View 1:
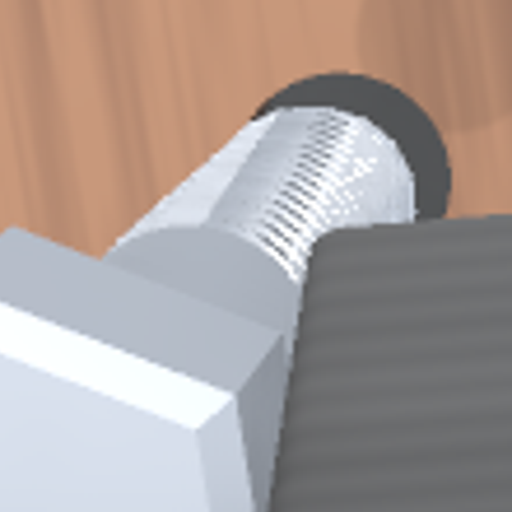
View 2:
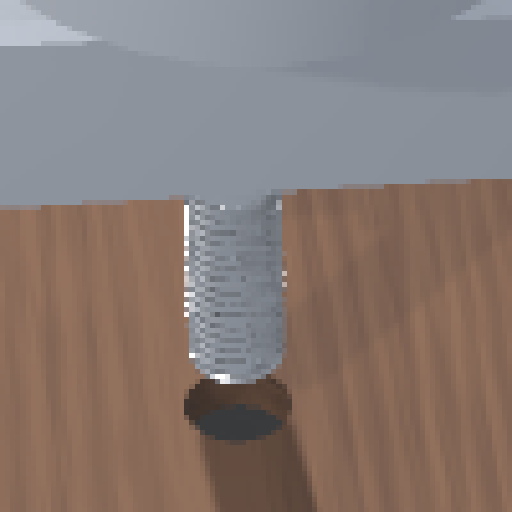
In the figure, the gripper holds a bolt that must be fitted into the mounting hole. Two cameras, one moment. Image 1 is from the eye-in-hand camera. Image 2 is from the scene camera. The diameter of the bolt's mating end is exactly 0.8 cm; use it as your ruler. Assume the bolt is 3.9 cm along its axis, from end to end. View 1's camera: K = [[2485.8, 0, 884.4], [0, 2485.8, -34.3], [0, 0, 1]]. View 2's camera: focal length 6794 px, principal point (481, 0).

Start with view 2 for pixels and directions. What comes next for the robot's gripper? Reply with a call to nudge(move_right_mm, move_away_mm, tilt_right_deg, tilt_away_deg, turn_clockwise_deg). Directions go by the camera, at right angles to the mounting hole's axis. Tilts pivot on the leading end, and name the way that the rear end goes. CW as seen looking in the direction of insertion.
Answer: nudge(0.0, -0.3, 0, 0, 0)
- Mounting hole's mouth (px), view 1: (342, 179)
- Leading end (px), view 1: (315, 202)
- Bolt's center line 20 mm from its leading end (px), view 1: (185, 353)
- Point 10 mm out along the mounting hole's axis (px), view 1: (292, 239)
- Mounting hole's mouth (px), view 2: (237, 405)
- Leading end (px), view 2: (236, 353)
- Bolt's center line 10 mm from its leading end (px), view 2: (234, 262)
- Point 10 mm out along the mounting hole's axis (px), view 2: (236, 315)
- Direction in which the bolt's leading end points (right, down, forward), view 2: [0.00, 0.77, 0.64]
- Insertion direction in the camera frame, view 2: [-0.01, 0.77, 0.64]
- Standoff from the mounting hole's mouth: 6 mm
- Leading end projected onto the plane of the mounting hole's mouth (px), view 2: (237, 402)
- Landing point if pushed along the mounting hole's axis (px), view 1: (341, 171)
